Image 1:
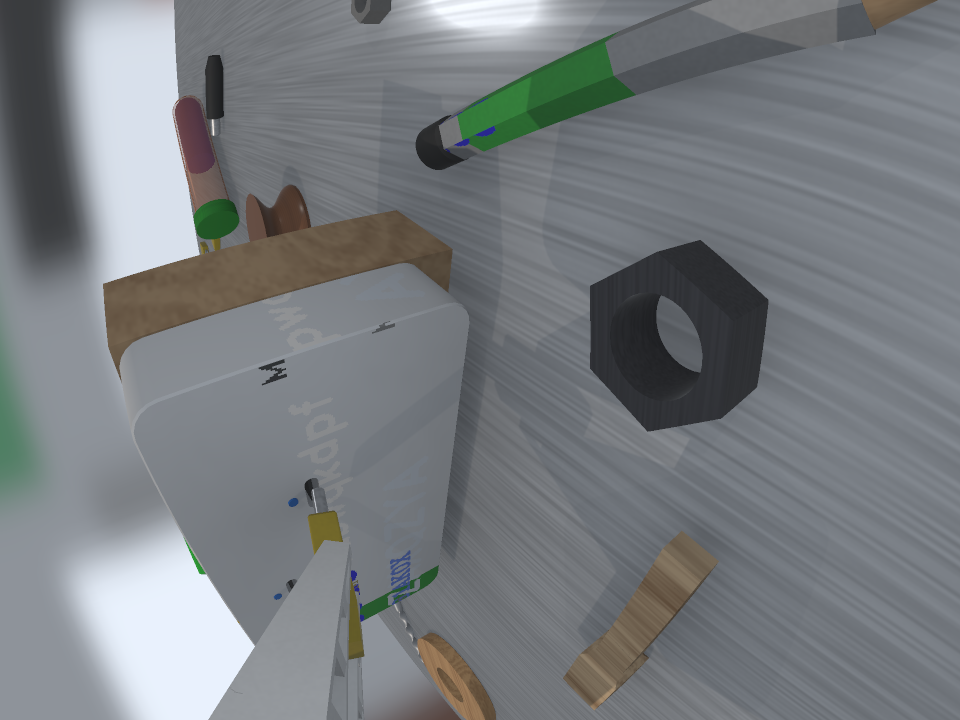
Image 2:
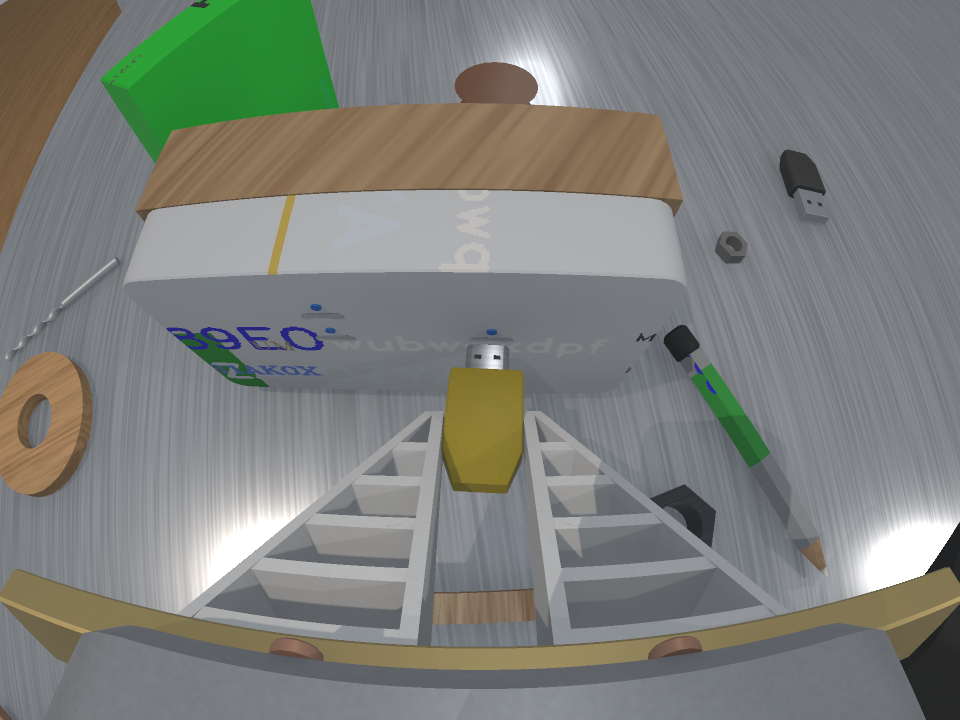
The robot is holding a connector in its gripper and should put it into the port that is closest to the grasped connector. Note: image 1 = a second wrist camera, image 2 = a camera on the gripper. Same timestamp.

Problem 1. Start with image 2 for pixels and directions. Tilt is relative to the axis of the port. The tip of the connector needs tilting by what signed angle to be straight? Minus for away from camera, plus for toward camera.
+18°

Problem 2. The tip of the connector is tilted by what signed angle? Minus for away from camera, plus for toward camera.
-18°

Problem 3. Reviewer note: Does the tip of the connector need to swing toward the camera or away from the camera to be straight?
The tip needs to swing 18° toward the camera.

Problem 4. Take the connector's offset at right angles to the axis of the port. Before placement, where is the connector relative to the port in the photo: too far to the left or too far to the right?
It's too far to the left.

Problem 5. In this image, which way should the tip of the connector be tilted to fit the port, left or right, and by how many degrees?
Left, 2 degrees

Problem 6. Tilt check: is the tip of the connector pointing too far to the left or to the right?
right
